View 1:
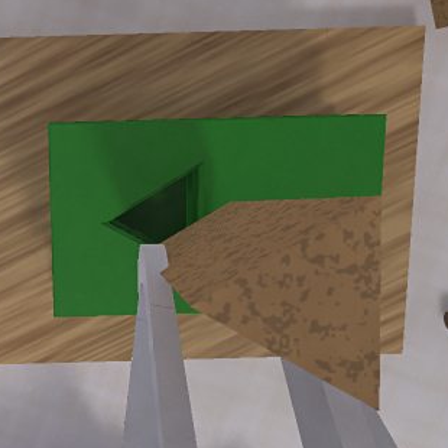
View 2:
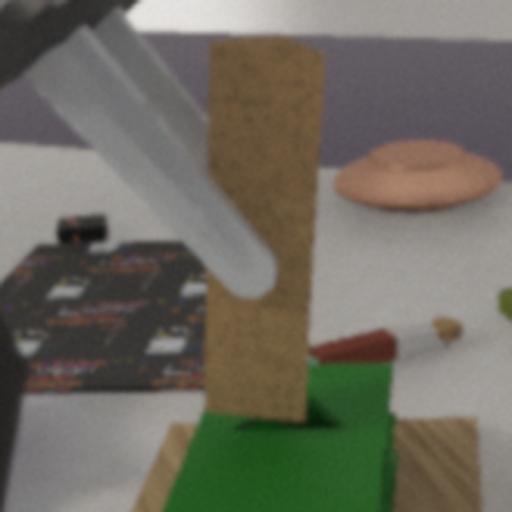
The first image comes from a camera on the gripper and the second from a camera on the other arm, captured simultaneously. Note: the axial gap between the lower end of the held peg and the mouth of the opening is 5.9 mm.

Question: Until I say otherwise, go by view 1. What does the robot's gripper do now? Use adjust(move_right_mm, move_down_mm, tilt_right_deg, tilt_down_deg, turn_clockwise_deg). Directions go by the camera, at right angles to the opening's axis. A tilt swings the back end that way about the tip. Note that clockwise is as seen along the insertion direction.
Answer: adjust(-6.4, -6.4, 3, 8, 0)
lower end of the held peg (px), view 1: (200, 253)
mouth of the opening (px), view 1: (168, 221)
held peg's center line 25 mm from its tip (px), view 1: (220, 262)
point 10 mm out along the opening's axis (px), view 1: (176, 228)
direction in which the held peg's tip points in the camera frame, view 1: [0.05, -0.06, 1.00]
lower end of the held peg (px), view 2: (259, 404)
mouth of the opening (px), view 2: (292, 413)
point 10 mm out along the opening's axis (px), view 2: (288, 376)
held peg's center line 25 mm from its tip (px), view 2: (262, 303)
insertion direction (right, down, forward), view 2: [0.04, 0.87, 0.49]
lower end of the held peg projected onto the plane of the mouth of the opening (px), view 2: (261, 426)
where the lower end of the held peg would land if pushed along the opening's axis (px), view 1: (195, 248)
